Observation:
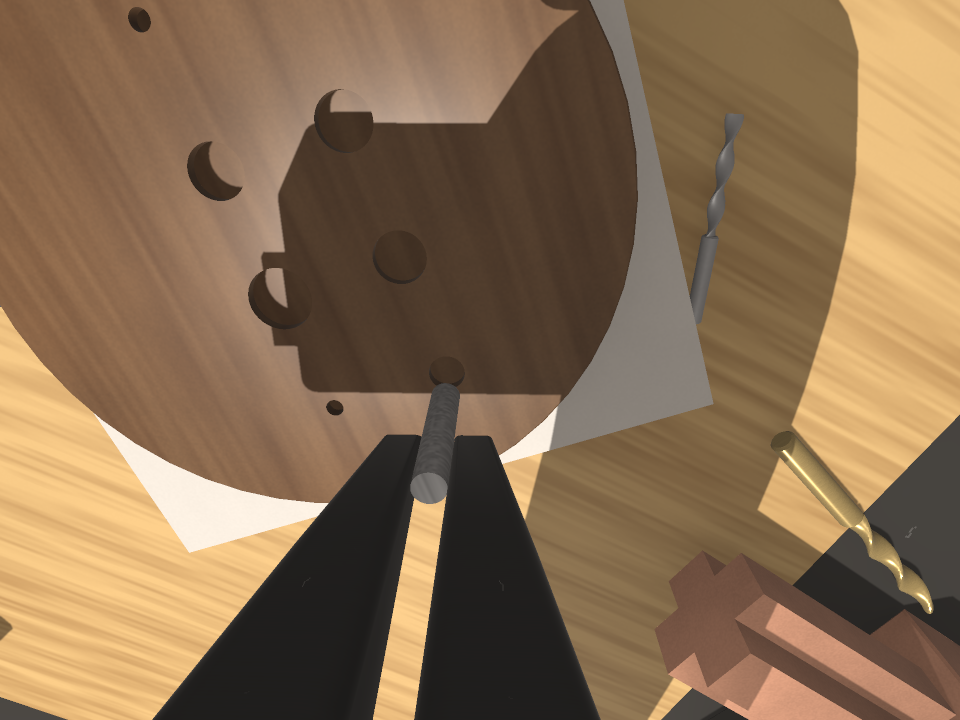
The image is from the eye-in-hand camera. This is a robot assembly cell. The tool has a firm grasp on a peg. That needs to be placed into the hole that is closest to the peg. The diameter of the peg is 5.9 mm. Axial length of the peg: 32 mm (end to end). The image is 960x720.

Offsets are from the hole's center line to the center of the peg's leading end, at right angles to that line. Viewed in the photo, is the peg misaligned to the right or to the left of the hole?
Right
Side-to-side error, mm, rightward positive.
1 mm
